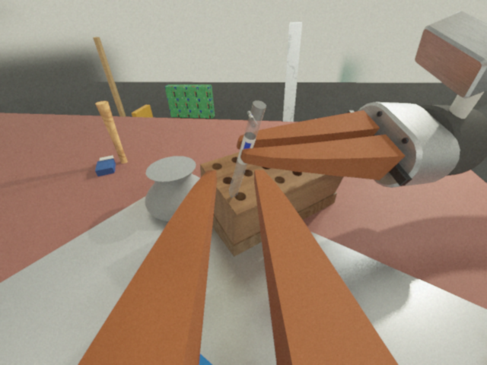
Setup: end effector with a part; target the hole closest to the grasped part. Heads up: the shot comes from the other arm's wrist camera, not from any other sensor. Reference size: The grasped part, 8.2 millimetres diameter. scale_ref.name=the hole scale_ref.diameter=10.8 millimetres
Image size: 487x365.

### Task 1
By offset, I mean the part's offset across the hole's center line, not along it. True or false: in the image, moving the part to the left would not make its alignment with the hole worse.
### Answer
False
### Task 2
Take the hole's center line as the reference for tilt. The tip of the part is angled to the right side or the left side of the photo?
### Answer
It is angled to the left side.
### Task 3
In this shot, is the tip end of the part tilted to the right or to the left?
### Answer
It's tilted to the left.
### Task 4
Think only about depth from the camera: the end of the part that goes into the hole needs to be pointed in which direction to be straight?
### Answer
Toward the camera
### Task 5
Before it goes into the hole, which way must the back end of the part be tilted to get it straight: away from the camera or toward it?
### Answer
The back end must be tilted 5.5° away from the camera.
